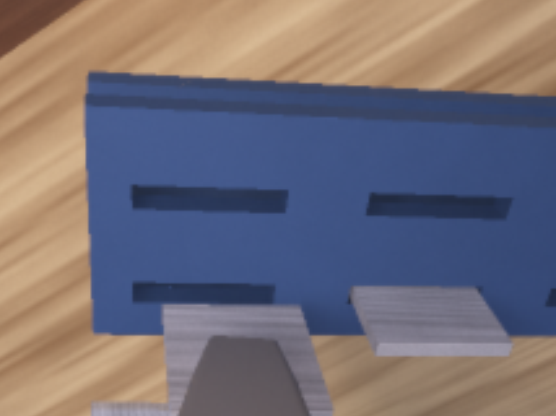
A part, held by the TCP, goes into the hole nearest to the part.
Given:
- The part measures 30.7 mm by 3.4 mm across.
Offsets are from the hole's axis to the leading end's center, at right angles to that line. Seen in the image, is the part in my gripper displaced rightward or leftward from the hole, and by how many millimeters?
Rightward, 5.4 mm

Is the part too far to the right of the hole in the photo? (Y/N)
Y

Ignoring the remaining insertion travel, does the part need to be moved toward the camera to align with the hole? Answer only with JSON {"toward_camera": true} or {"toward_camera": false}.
{"toward_camera": true}

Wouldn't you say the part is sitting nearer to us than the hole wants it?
No

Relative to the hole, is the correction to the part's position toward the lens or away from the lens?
Toward the lens
